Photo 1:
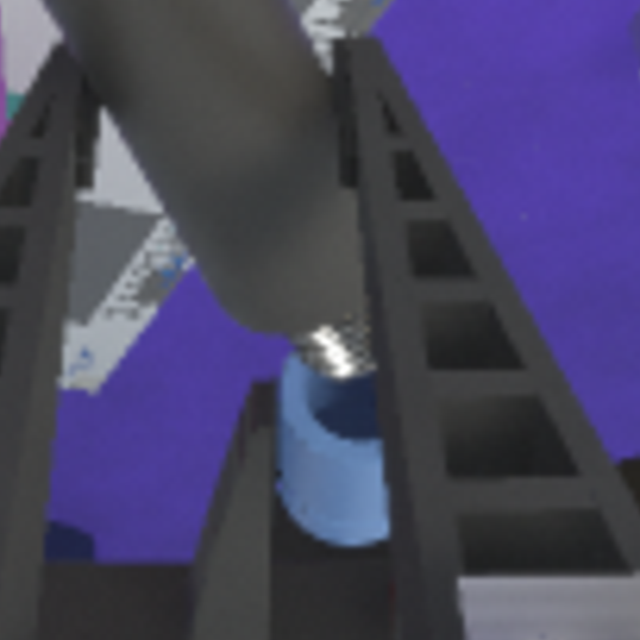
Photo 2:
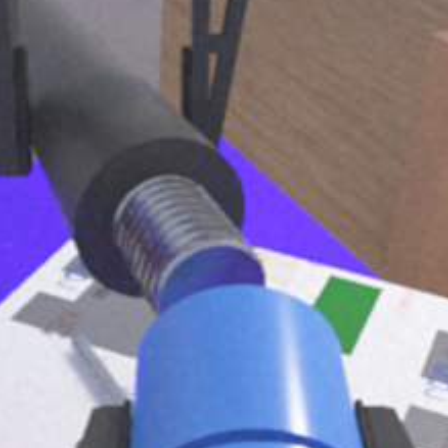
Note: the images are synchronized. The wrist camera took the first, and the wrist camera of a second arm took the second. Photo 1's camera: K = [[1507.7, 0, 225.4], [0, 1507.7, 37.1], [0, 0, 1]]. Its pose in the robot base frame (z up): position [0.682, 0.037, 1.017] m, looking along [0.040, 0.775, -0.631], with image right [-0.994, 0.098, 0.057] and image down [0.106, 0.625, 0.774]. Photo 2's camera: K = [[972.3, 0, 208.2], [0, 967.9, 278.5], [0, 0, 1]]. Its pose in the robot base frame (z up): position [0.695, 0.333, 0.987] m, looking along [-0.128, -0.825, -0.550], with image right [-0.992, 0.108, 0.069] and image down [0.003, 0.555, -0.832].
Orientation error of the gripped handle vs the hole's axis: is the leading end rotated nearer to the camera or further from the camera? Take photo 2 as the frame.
nearer
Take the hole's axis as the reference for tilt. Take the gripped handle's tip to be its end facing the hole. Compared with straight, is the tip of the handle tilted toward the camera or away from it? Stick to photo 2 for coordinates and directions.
The tip is tilted 2° toward the camera.
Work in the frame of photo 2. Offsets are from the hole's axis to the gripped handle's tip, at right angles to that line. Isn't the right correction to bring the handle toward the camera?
Yes
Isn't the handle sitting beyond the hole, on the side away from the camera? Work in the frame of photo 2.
Yes
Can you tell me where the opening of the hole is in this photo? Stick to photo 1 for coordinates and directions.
(358, 388)
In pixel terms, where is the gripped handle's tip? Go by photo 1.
(347, 331)
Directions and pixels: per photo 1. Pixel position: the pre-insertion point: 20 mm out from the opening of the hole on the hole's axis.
(366, 324)
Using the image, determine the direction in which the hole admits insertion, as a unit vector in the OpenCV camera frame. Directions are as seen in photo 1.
[0.01, 0.63, 0.78]
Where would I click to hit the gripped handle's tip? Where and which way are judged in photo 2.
(212, 294)
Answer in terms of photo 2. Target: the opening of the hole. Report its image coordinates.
(238, 367)
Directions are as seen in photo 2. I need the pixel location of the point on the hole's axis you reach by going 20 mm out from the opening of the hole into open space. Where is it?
(231, 272)
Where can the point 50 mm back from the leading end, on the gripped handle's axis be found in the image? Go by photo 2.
(113, 151)
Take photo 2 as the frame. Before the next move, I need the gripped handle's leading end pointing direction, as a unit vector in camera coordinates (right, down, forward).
[0.34, 0.48, -0.81]
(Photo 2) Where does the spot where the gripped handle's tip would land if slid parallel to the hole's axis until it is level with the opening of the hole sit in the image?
(216, 374)
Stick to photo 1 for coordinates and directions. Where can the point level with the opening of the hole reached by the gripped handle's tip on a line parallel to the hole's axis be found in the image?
(341, 382)
